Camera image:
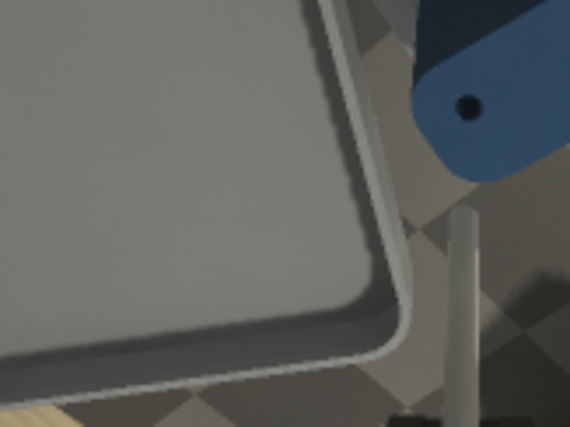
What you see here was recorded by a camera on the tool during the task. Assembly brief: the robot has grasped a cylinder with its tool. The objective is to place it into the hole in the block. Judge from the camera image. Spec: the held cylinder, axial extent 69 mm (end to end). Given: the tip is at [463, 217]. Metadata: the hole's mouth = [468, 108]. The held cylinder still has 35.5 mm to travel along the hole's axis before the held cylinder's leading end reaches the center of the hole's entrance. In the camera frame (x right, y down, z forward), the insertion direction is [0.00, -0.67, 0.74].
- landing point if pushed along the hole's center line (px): [464, 110]
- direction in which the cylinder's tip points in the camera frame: [0.01, -0.62, 0.78]
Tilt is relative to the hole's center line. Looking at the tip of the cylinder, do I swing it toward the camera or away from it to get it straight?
Toward
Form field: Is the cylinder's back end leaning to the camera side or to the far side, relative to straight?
The back end leans 4° to the camera side.
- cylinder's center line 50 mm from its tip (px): [461, 414]
